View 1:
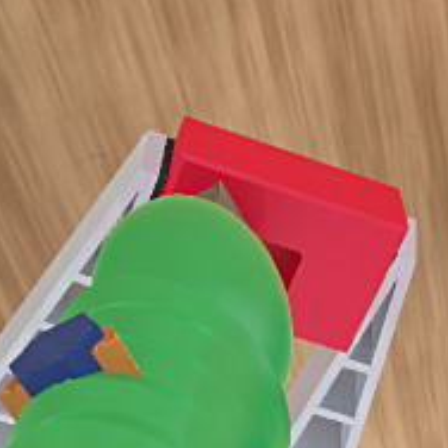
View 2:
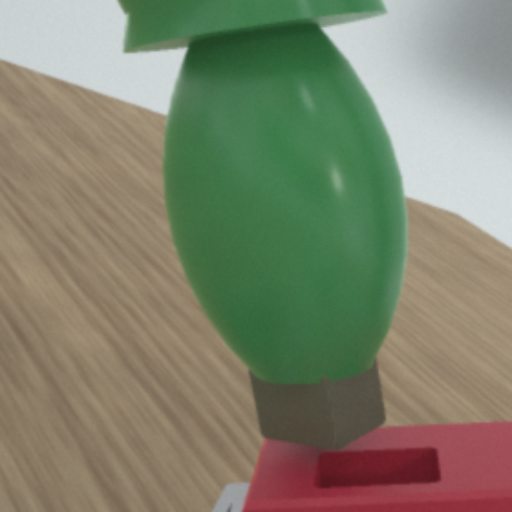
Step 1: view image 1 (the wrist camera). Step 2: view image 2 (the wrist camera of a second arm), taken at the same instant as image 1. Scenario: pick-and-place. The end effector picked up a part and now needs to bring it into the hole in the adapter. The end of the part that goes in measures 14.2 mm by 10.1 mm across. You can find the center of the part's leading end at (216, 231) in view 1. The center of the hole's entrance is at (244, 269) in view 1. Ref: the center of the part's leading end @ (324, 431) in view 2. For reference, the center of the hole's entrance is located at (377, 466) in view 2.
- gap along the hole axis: 2.9 mm
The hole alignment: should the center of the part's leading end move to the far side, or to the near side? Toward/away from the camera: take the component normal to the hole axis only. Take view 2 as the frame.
near side
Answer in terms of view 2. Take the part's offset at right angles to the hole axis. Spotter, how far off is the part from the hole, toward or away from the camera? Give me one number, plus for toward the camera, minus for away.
-6.7 mm
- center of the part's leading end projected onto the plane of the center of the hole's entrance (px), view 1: (216, 223)
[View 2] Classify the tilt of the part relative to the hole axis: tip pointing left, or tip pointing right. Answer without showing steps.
right
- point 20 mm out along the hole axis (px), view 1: (246, 331)
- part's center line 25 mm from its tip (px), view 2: (291, 250)
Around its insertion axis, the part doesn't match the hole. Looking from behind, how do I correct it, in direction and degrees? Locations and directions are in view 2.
Counter-clockwise by 39.4°
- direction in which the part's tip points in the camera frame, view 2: [0.13, 0.95, 0.29]
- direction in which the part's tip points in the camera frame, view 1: [0.13, -0.50, 0.86]
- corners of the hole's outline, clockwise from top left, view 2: (318, 452), (437, 446), (441, 482), (312, 488)
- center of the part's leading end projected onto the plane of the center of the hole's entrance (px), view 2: (325, 451)
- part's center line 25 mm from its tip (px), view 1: (198, 302)
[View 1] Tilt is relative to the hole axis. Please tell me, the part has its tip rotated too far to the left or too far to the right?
Too far to the right.
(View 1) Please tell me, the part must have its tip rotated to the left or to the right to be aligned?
To the left.
